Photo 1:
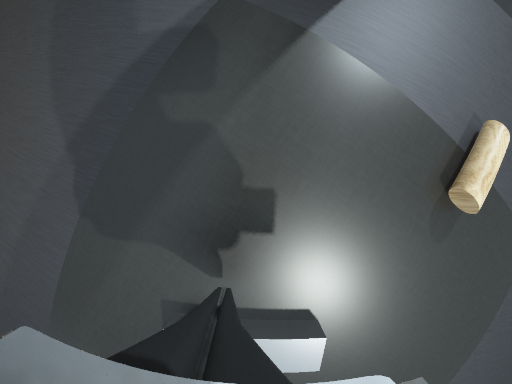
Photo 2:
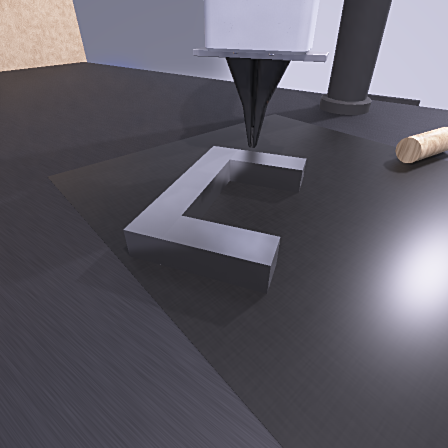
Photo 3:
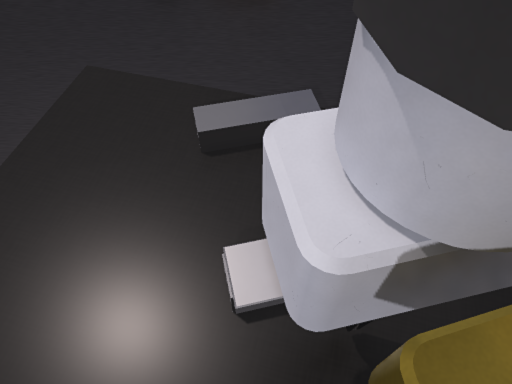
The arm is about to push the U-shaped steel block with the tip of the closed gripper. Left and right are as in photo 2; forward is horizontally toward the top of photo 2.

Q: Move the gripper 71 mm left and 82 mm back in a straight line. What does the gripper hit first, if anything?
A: The U-shaped steel block
